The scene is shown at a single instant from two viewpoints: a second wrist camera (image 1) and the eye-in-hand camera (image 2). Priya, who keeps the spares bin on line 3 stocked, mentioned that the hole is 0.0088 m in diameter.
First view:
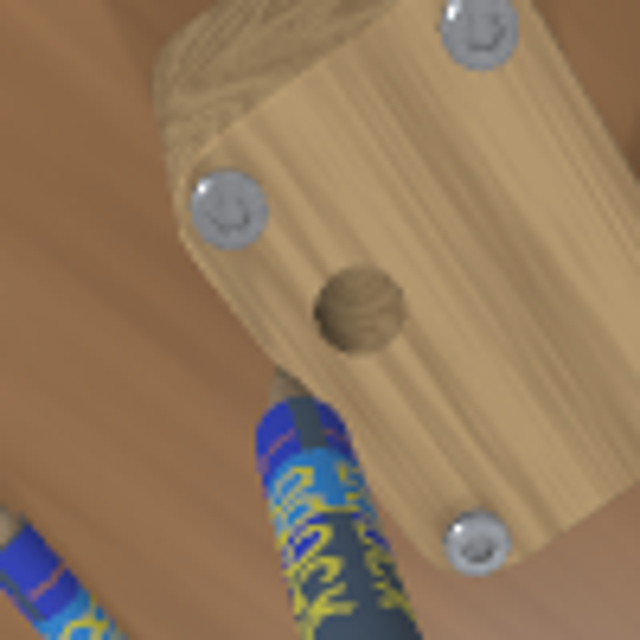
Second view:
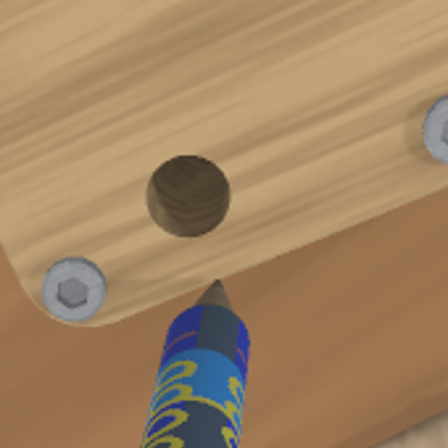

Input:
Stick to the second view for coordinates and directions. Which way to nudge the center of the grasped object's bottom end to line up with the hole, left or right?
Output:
left

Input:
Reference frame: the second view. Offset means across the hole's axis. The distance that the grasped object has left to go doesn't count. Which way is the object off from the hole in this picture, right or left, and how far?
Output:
Right, 4.8 mm

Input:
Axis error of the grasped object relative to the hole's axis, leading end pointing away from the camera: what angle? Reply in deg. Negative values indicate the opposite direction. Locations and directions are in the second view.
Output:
0

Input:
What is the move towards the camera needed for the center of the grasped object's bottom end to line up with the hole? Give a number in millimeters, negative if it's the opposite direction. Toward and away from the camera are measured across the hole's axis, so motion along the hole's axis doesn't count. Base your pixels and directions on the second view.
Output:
8.0

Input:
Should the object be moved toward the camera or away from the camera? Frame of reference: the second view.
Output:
toward the camera

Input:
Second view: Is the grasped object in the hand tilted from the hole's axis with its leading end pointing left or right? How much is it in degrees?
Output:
0°
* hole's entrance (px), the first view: (360, 311)
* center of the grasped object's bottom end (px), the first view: (279, 369)
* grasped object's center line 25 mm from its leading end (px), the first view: (312, 478)
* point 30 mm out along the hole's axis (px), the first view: (415, 434)
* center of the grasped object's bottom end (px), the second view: (217, 283)
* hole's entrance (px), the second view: (188, 196)
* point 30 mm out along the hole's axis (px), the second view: (163, 297)
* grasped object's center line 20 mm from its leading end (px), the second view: (205, 355)
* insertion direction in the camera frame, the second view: [0.18, -0.49, 0.86]
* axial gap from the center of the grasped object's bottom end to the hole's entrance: 1.7 mm
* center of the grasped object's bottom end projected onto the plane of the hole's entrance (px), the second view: (218, 277)
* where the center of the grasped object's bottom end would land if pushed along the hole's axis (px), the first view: (277, 363)
